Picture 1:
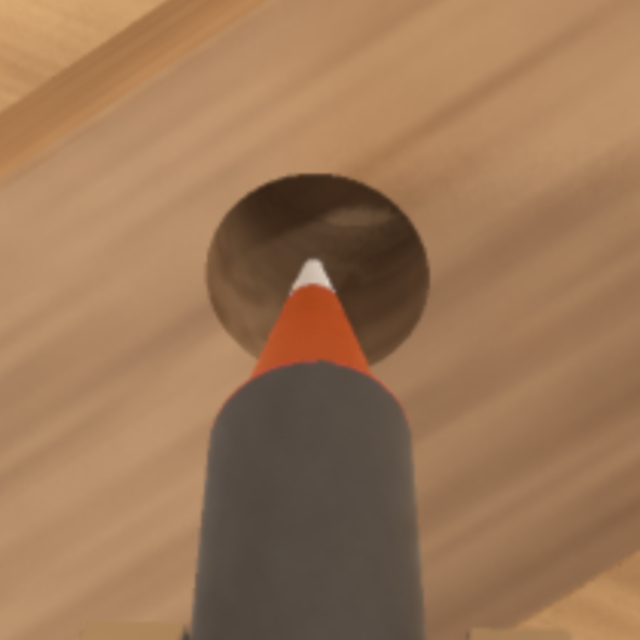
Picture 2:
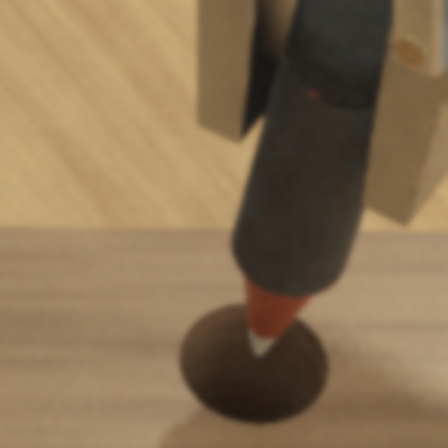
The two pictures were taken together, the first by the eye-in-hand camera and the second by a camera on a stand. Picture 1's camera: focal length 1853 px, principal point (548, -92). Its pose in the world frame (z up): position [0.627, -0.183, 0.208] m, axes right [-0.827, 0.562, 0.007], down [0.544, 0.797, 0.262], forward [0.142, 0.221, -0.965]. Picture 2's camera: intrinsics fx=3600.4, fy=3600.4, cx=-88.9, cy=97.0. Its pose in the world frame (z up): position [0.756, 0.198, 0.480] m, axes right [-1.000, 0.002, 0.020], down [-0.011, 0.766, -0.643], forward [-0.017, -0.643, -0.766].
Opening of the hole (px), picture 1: (317, 276)
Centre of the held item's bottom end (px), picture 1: (312, 267)
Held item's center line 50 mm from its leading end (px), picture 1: (309, 600)
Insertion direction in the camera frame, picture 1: [-0.01, -0.26, 0.96]
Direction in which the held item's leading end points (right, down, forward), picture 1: [-0.11, -0.33, 0.94]
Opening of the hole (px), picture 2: (253, 362)
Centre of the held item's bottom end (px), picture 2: (258, 349)
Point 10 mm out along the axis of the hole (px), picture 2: (259, 323)
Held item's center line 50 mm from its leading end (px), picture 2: (311, 176)
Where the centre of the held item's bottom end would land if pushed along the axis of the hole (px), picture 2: (257, 354)
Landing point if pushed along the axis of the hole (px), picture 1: (314, 262)
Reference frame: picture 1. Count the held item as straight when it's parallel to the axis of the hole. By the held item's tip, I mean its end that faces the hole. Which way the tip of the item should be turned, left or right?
It should be turned to the right.
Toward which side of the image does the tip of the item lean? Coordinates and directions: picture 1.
Left
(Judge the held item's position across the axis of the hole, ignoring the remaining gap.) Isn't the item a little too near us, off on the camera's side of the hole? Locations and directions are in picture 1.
Yes
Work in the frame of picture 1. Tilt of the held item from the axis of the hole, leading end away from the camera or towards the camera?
Towards
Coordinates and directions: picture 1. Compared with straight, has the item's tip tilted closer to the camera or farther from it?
Closer to the camera.
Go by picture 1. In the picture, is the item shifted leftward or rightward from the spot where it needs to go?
It's shifted leftward.
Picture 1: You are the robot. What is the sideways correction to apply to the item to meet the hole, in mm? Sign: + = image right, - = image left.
+1 mm
